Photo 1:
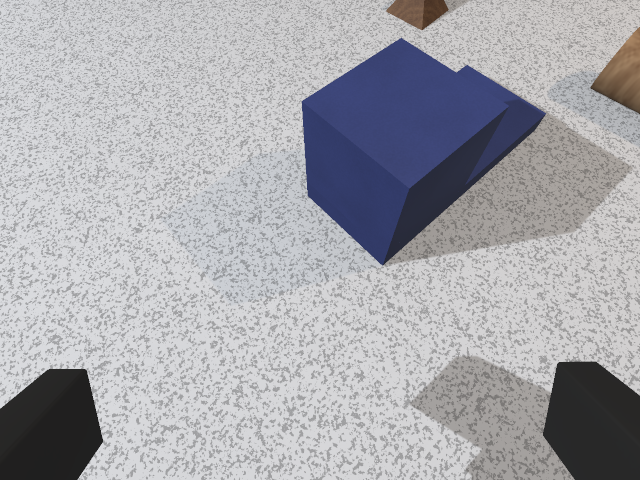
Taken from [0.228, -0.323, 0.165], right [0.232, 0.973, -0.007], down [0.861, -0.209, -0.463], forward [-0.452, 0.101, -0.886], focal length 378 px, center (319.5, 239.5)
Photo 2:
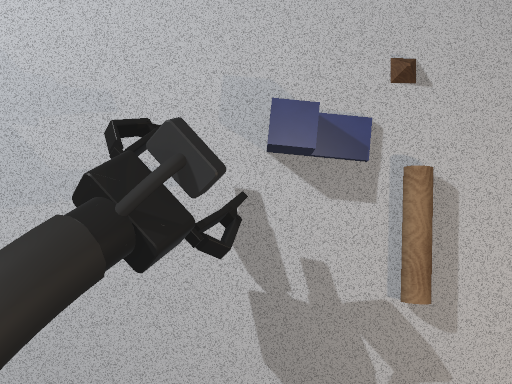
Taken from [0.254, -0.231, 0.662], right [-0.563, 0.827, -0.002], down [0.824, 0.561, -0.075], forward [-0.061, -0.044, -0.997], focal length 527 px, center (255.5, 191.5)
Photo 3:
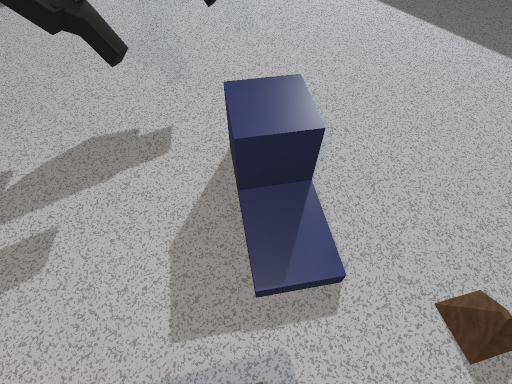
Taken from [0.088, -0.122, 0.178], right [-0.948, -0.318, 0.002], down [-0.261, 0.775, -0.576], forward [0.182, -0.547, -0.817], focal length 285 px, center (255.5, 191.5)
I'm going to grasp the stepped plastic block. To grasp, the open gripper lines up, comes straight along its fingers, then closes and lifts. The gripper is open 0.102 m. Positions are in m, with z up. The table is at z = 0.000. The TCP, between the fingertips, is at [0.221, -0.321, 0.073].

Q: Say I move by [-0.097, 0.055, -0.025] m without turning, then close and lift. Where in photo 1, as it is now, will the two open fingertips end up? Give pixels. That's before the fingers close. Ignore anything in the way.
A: [272, 127] and [518, 124]

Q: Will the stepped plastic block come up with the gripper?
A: Yes
